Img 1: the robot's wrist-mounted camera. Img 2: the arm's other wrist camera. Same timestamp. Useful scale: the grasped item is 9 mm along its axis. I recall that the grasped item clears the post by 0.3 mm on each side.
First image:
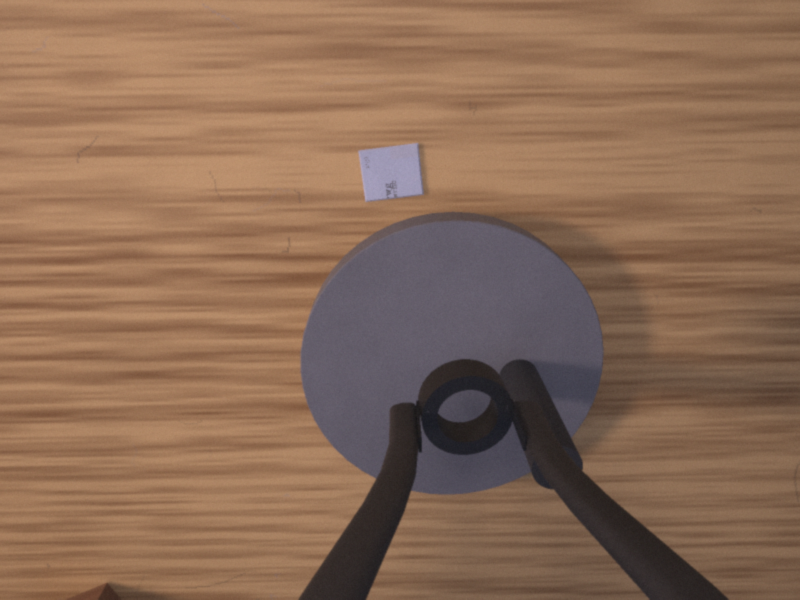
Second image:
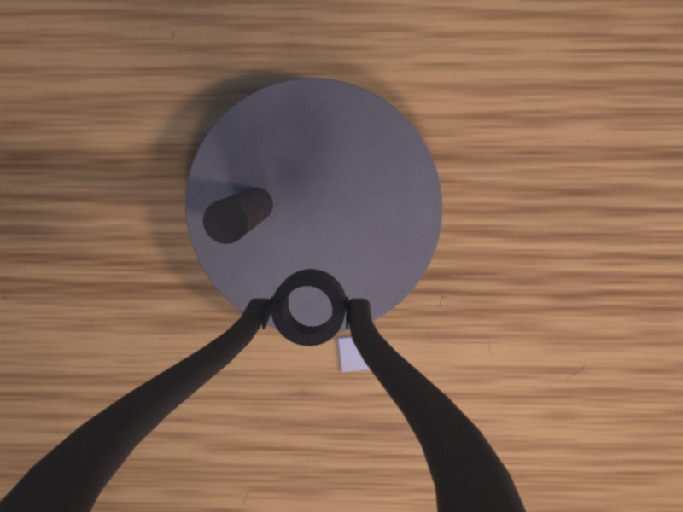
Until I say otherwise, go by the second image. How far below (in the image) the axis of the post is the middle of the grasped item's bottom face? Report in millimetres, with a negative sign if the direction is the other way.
26.4
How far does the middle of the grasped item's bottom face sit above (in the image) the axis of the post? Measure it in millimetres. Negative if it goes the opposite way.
-26.4
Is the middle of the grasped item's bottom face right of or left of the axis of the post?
Right
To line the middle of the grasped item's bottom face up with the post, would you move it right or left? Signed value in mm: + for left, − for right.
28.7
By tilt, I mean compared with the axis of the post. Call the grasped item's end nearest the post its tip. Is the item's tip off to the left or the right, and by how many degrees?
The right, 3°
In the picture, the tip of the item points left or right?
right
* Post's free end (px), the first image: (557, 468)
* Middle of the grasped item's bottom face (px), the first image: (461, 397)
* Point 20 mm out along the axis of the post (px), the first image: (577, 515)
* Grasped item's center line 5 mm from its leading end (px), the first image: (465, 408)
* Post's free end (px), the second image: (225, 221)
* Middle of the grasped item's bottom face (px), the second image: (311, 303)
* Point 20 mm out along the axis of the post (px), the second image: (208, 231)
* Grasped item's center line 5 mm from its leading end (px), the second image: (309, 307)
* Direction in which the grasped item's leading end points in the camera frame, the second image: [0.08, -0.15, 0.99]
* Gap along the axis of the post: 5.1 mm
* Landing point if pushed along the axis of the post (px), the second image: (312, 299)
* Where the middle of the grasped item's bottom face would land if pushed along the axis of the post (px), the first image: (459, 388)
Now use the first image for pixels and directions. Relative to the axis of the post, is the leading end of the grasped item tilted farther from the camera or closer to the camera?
Closer
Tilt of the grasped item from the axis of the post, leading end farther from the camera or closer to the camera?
Closer
